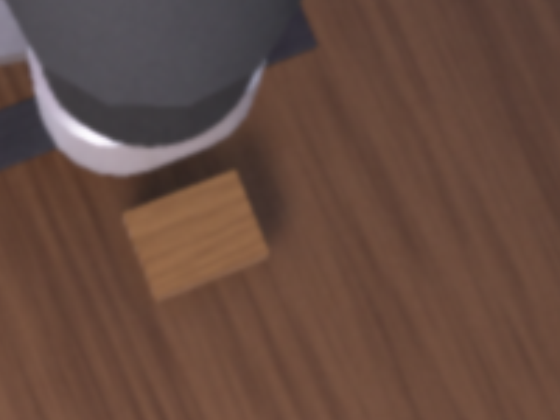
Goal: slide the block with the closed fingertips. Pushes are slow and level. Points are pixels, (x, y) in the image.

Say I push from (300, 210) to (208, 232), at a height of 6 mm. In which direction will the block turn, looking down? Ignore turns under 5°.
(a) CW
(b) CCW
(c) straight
c

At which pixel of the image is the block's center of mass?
(195, 236)

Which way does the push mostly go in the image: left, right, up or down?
left
